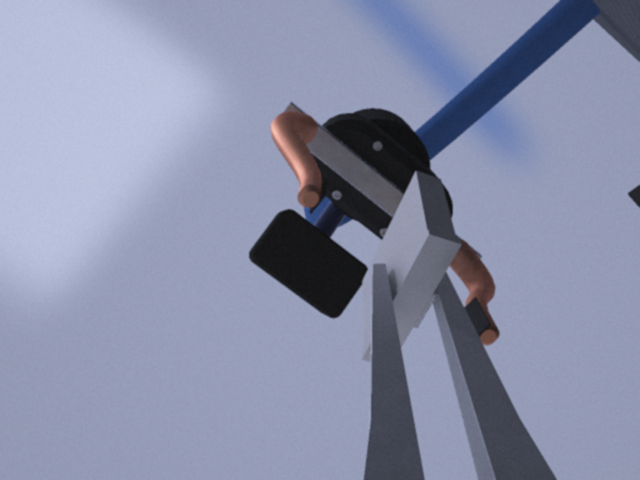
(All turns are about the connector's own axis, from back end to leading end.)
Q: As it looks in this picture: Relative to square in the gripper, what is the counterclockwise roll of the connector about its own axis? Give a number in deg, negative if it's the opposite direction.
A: -19

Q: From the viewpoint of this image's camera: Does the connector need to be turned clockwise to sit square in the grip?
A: no

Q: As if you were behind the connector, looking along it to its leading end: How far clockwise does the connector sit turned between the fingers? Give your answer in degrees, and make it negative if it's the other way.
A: +19
